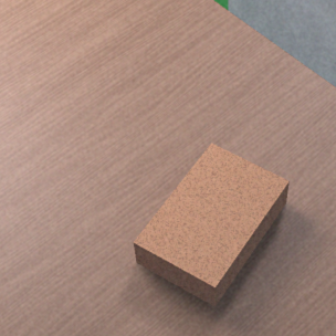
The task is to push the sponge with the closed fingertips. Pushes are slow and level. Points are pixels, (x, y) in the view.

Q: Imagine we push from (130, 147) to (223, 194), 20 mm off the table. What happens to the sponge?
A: It slides, and turns clockwise by about 25° (seen from above).
